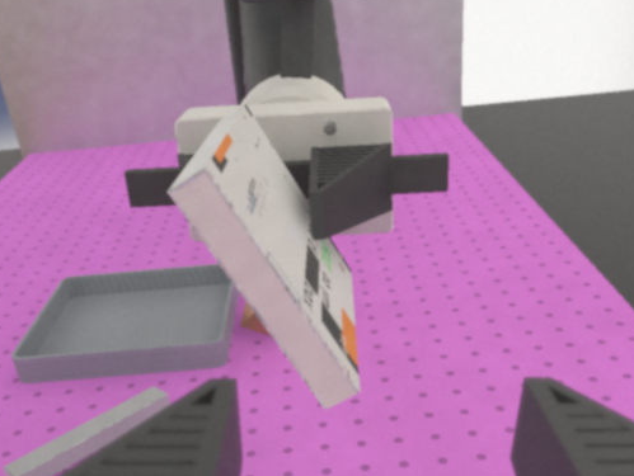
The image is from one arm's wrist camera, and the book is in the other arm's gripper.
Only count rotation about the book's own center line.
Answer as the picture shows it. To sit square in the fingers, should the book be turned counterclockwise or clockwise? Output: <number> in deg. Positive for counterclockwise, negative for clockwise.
-29
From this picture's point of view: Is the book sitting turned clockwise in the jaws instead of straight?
no
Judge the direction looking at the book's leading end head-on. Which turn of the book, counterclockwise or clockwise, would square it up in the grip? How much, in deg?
29° clockwise
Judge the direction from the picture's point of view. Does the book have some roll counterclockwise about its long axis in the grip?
yes
